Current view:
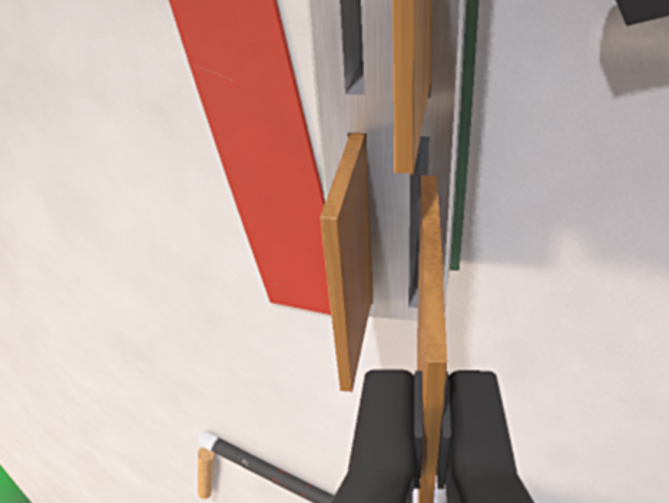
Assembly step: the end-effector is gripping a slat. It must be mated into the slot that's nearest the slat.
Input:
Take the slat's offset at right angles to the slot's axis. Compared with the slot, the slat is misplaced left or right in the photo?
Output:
Right
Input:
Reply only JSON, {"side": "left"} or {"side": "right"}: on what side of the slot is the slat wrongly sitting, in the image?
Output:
{"side": "right"}
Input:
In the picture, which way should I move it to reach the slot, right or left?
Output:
left
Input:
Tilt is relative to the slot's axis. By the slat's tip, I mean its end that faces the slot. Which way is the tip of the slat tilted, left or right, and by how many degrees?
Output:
Left, 6 degrees
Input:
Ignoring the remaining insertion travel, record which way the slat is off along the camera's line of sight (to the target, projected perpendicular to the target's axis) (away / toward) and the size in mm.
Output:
Away, 3.5 mm
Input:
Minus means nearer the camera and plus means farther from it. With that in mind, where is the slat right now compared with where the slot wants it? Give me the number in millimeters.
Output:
+3.5 mm
